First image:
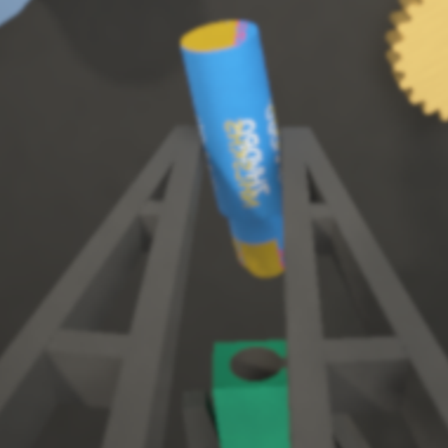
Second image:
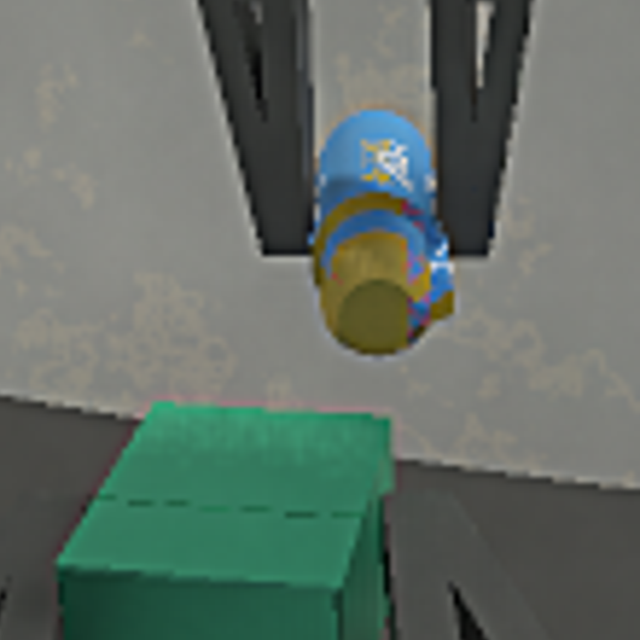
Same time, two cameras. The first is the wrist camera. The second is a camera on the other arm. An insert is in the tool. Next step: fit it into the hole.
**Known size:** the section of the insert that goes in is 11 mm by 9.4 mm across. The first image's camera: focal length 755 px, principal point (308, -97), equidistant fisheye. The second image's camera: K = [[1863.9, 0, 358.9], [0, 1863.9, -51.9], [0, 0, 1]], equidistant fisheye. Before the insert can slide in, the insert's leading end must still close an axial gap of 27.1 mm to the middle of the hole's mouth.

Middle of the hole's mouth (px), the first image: (256, 363)
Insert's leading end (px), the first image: (269, 265)
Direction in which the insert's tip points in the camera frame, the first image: [0.15, 0.97, 0.17]
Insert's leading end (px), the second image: (377, 316)
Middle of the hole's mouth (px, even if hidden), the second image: (274, 496)
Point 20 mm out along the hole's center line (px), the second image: (320, 385)
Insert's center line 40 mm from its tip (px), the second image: (375, 178)
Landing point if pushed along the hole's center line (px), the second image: (326, 457)
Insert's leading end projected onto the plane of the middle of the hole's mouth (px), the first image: (275, 374)
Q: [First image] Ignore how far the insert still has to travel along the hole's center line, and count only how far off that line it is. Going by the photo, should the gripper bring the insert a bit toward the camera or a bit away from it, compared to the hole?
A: A bit away from the camera, 3 mm.
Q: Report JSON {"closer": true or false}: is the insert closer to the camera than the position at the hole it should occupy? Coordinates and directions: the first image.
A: {"closer": true}
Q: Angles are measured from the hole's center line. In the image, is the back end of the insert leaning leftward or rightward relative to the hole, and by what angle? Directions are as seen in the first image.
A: Leftward, 8°
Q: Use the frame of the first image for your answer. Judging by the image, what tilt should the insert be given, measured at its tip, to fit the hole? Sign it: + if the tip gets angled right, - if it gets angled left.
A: -8°
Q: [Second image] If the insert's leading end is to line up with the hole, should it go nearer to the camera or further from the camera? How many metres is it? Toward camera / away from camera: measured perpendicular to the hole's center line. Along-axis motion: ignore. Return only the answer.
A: Further, 0.004 m
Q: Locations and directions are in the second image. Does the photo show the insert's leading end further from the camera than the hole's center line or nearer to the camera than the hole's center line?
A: Nearer
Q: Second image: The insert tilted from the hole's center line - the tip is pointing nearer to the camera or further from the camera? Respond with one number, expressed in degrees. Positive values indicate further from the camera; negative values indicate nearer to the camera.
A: -3
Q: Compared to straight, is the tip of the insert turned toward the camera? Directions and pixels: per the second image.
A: Yes
